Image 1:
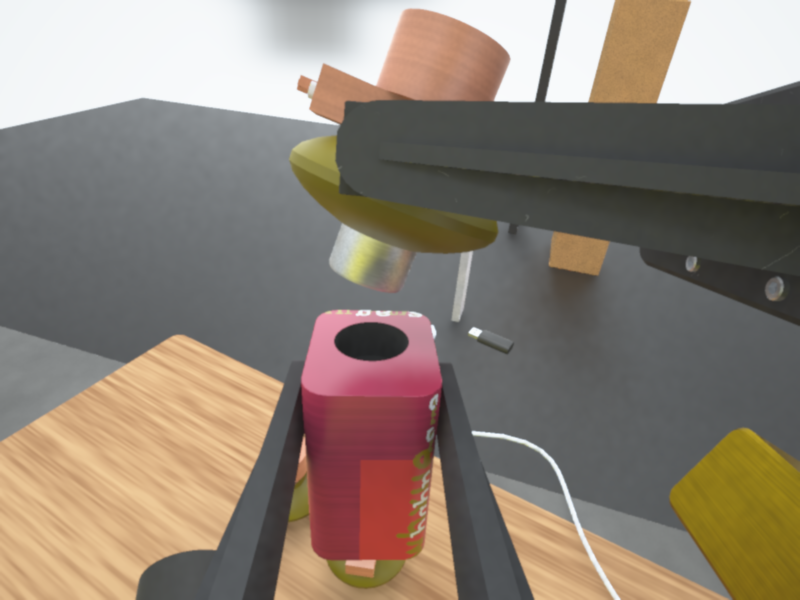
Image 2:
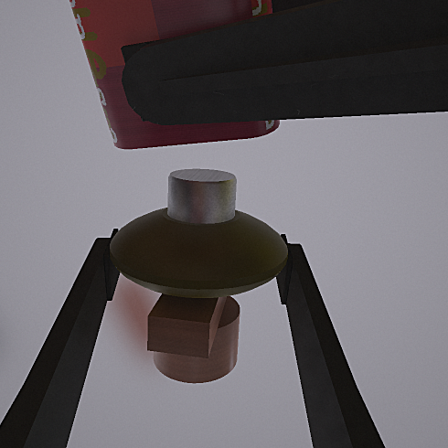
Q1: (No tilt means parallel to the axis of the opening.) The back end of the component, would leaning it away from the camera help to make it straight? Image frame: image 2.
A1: Yes
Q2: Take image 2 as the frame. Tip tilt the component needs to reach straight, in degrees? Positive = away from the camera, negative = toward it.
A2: -16°
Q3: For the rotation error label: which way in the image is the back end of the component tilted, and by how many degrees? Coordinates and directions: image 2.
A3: Left, 14°
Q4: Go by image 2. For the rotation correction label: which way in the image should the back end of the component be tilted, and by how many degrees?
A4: Right, 14°
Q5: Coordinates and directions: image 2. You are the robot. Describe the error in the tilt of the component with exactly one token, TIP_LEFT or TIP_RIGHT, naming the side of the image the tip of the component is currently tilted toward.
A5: TIP_RIGHT
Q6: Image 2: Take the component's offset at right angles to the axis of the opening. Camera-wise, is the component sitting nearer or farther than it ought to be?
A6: farther
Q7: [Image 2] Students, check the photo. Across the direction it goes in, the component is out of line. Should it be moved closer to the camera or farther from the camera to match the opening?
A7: Closer
